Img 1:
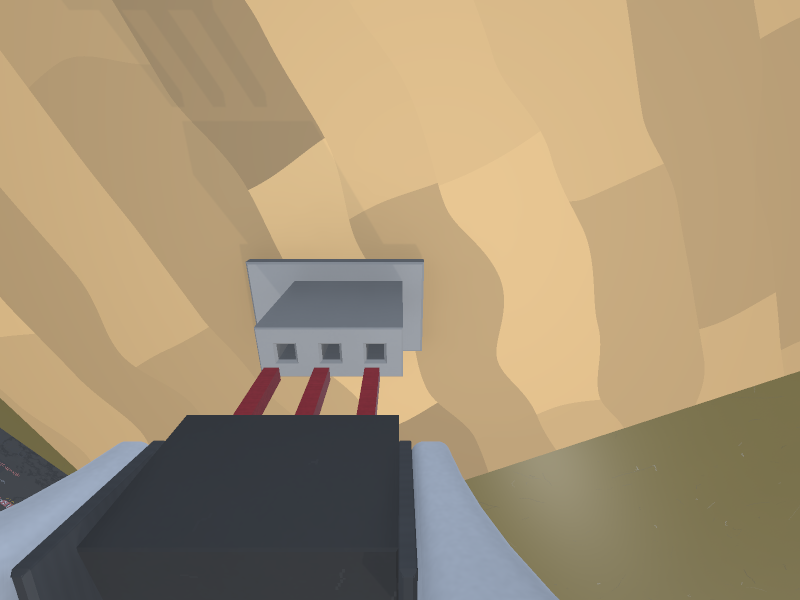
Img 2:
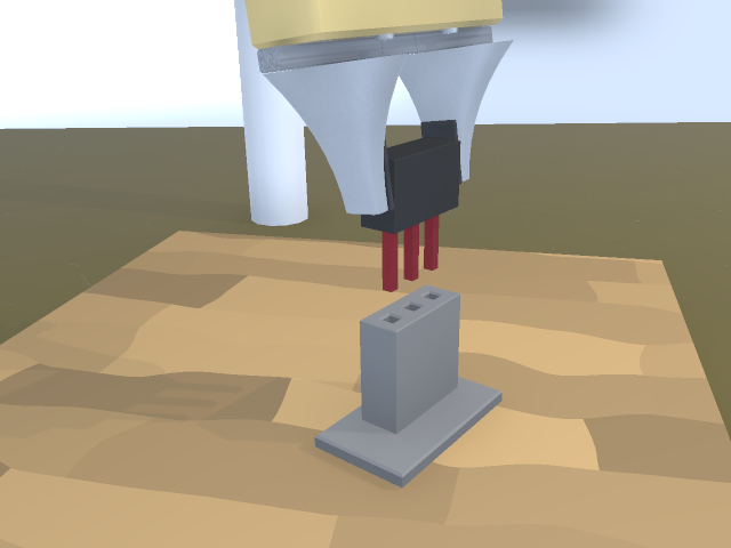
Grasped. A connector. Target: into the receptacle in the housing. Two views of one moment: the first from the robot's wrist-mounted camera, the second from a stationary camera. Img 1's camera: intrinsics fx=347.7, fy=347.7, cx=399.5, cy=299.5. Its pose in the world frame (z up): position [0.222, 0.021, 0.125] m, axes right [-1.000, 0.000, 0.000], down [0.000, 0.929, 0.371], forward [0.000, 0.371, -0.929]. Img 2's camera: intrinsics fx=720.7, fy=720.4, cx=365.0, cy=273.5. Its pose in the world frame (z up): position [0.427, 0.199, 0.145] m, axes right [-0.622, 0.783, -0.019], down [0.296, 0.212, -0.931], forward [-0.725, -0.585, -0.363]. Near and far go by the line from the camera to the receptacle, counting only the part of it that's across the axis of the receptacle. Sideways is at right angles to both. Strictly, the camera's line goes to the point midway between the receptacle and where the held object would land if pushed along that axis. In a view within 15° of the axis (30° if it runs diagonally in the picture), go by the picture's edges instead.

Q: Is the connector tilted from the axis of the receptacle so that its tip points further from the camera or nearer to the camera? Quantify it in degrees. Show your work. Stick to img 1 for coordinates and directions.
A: Tip at [322, 373]
30 mm back along its center line: [283, 480]
If it were straight, that would be at [283, 479]
The difference has a component of 0.7 px further from the camera
At about 4.55 px/mm, that's 0.7 / 4.55 = 0.2 mm
Its tail end leans asin(0.2 / 30) = 0° that way
Final answer: 0°
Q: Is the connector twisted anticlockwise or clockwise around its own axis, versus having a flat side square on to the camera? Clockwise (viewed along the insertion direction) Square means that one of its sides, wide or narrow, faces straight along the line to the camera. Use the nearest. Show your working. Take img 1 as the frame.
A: Across its tip, its midline runs from [264, 373] to [379, 373]
Square to the camera, that would run from [265, 355] to [376, 390]
So it's rolled about 21° anticlockwise
Final answer: anticlockwise
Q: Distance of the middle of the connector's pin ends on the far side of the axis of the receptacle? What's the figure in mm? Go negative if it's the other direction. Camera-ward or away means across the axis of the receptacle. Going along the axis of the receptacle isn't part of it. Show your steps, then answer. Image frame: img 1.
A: Img 1: tip at [322, 373], receptacle at [330, 353]
Img 2: tip at [411, 278], receptacle at [411, 306]
Let g be the gap along the axis, d the offset away from img 1's camera, and s the offset to the right in img 1
s ≈ -0.1 mm
In img 1 it looks 5.1 mm out along the axis: 0.53 g + 0.85 d = 5.1
In img 2 it looks 9.4 mm out along the axis: 0.91 g - 0.34 d + 0.22 s = 9.4
Solving: g = 10.2 mm, d = -0.4 mm
Final answer: -0.4
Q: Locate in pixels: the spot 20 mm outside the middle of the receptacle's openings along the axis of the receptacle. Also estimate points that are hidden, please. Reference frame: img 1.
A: [312, 401]
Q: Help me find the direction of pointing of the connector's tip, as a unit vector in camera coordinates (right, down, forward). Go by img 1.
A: [0.00, -0.38, 0.93]
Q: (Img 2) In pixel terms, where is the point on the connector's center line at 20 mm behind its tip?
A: [411, 222]
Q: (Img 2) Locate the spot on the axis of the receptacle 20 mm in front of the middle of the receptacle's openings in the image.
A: [412, 251]
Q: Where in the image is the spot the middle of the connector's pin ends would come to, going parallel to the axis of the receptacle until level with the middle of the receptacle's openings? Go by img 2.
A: [411, 305]
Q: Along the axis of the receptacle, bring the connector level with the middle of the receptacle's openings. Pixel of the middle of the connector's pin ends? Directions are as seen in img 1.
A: [330, 352]
